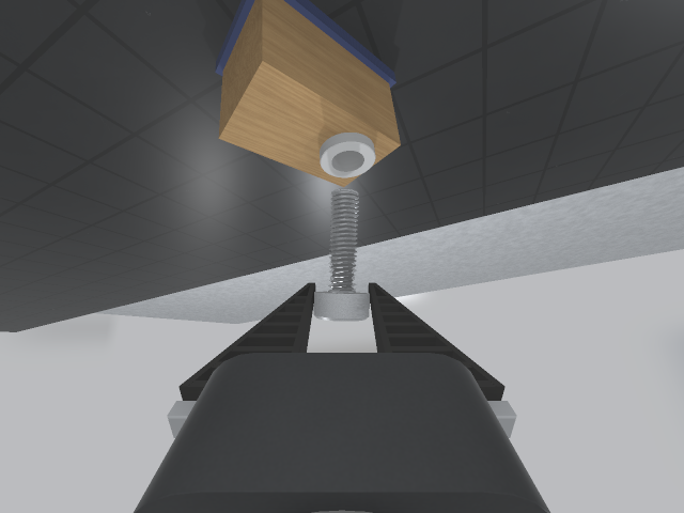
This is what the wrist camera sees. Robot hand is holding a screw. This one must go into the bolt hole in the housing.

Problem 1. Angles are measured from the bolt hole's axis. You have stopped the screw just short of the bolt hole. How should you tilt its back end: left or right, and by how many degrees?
Right, 8°
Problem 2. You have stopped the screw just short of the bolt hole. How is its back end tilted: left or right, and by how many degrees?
Left, 8°
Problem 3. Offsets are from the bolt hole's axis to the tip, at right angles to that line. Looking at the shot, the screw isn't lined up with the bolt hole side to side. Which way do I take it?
Right
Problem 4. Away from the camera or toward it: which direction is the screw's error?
Away from the camera.
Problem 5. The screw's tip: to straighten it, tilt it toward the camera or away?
Away, by 14°.
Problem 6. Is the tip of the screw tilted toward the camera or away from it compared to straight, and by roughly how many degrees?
Toward the camera, 14°
